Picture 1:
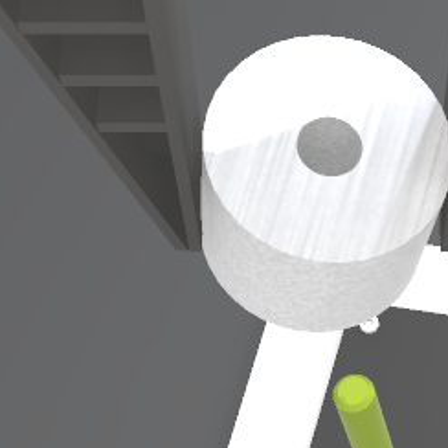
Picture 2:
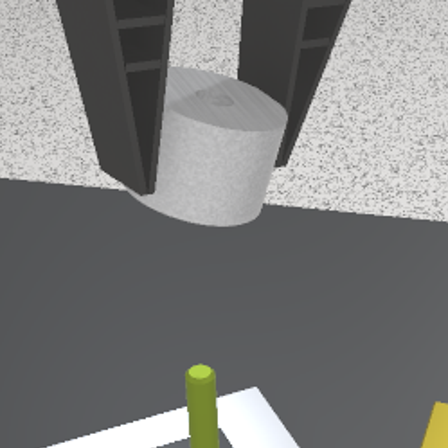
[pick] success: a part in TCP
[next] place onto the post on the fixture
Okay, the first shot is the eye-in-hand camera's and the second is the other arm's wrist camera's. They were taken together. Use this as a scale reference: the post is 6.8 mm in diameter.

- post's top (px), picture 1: (352,390)
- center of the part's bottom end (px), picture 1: (311,228)
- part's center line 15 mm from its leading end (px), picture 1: (324,168)
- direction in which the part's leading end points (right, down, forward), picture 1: [-0.11, 0.24, 0.97]
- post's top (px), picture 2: (199,371)
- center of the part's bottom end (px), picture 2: (190,191)
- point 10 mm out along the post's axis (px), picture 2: (197,335)
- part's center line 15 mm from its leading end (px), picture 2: (208,121)
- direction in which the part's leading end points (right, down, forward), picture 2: [-0.26, 0.79, 0.55]
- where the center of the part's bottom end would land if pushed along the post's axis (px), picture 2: (202,366)
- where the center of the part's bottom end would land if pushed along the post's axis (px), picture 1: (362,382)

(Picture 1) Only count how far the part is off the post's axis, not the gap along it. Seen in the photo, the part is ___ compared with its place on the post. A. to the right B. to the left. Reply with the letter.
A

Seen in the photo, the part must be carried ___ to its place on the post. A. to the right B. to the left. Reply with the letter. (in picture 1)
B

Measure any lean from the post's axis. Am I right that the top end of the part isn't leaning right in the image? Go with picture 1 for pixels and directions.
No

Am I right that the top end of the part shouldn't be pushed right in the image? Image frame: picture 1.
Yes

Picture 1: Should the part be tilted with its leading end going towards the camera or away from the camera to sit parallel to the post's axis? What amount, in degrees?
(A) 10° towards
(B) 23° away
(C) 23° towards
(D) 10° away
A

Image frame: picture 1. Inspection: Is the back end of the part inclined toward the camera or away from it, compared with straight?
The back end is inclined 10° toward the camera.

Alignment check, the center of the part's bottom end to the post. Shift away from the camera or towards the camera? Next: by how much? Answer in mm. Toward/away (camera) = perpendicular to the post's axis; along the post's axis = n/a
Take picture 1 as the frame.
towards, 0.8 mm
